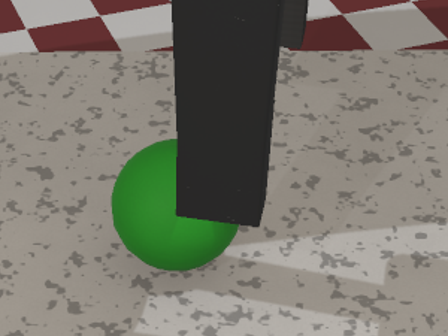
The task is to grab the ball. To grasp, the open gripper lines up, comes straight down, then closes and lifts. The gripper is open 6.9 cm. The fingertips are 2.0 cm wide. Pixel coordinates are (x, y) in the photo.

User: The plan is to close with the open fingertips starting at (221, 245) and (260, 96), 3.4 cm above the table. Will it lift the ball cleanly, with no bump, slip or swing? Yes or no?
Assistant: No
